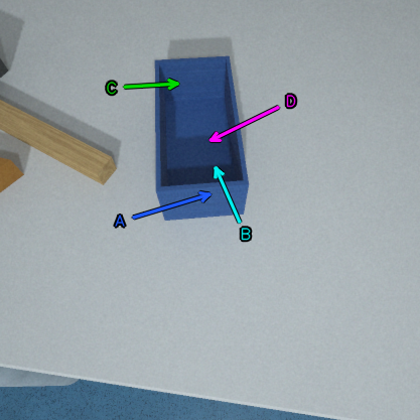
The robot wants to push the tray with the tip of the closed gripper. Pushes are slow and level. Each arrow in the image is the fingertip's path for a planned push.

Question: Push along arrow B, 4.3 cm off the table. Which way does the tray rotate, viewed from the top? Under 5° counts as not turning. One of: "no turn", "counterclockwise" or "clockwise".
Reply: no turn

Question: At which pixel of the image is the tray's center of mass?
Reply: (198, 139)

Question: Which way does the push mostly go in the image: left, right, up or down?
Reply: up

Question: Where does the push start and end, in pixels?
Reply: From (239, 221) to (215, 168)
